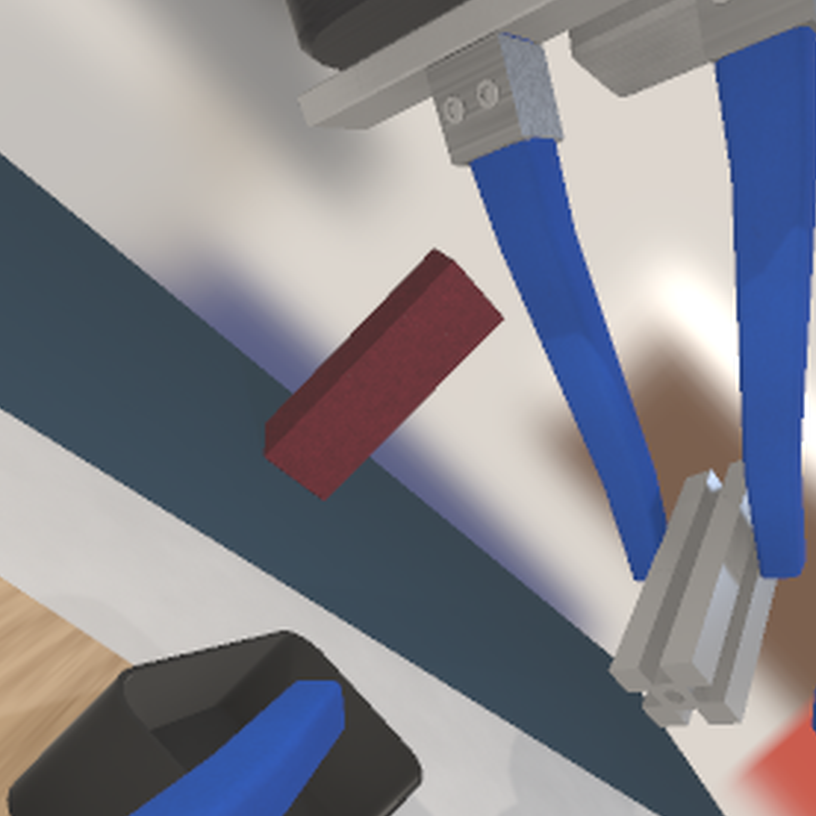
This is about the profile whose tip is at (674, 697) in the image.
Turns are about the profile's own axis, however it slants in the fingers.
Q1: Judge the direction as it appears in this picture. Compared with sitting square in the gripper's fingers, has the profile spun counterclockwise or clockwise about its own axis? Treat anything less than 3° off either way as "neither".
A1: Counterclockwise
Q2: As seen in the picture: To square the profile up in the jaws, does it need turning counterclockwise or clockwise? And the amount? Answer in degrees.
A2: 14° clockwise
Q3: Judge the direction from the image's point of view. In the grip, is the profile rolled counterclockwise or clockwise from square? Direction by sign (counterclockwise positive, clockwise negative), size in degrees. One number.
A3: 14
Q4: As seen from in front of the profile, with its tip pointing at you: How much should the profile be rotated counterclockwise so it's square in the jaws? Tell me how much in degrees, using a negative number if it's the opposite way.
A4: -14
